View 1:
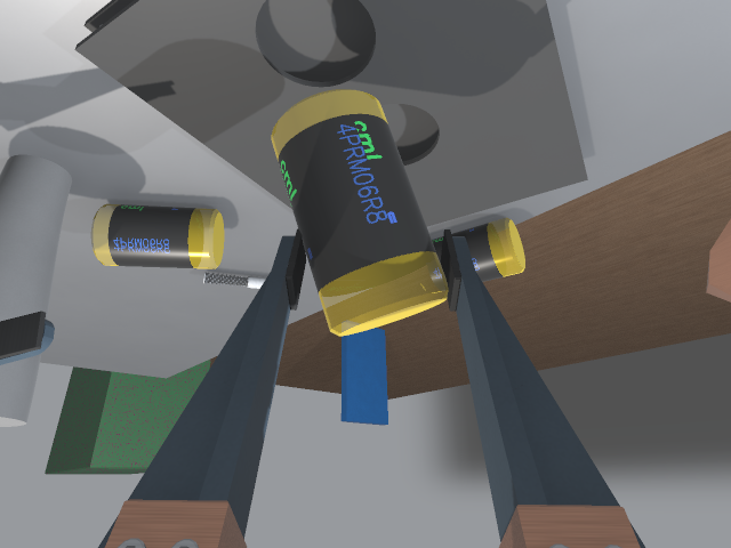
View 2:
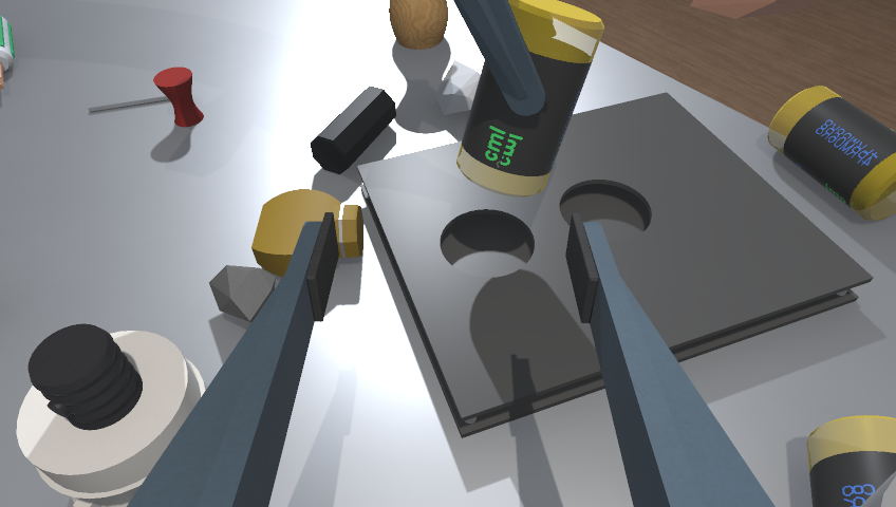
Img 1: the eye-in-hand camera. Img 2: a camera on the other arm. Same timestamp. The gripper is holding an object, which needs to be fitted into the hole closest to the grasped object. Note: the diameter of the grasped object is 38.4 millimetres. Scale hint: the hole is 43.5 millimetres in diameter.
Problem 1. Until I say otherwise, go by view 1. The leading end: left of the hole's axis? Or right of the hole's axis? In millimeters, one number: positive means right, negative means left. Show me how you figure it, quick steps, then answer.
Leading end at (325, 122), hole at (316, 40)
Gap along the axis ≈ 35.9 mm
Pushed straight in, it lands at (327, 48)
Its miss has a component of 11.8 px right
Scale that way ≈ 2.74 px/mm
Offset = 11.8 / 2.74 = 4.3 mm
Answer: 4.3

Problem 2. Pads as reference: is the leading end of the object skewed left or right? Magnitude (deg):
left, 19°

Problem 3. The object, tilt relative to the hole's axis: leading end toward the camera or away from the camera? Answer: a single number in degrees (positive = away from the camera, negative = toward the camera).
-11

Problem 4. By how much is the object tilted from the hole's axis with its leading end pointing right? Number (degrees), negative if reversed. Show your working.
Leading end at (325, 122)
50 mm back along its center line: (372, 259)
If it were straight, that would be at (322, 254)
The difference has a component of 52.8 px right
At about 3.32 px/mm, that's 52.8 / 3.32 = 15.9 mm
Its tail end leans asin(15.9 / 50) = 19° that way, so its leading end points left
Answer: -19

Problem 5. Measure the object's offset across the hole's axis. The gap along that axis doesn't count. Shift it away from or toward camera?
Toward

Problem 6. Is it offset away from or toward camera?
Away

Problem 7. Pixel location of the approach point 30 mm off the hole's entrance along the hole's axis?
(313, 101)

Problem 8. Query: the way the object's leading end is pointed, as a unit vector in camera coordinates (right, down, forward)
[-0.31, -0.93, 0.22]

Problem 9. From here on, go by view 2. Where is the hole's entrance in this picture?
(487, 241)

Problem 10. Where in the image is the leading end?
(499, 176)

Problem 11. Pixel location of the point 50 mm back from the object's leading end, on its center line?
(538, 58)

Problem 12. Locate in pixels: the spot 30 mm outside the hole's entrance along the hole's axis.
(489, 192)

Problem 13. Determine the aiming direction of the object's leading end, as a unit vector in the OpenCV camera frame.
[-0.24, 0.82, 0.52]

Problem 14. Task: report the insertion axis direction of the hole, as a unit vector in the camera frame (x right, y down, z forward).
[0.02, 0.68, 0.73]

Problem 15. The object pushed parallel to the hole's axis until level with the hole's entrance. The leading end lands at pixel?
(496, 236)

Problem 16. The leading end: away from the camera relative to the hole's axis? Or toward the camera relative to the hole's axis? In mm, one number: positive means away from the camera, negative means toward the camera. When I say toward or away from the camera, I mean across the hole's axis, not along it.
3.6

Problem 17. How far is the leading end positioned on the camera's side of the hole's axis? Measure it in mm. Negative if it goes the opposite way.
-3.6

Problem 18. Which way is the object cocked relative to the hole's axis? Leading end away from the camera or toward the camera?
toward

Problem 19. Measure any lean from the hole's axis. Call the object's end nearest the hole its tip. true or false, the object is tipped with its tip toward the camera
true
